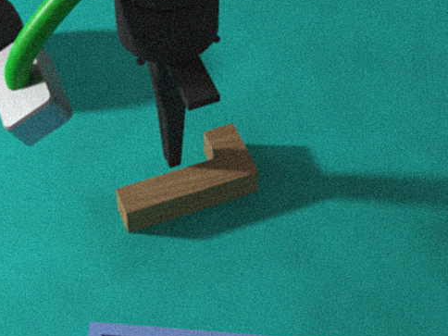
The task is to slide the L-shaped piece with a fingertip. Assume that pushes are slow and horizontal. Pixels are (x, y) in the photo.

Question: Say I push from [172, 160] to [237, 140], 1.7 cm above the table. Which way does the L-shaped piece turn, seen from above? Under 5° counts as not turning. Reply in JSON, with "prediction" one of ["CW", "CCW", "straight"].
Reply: {"prediction": "CW"}
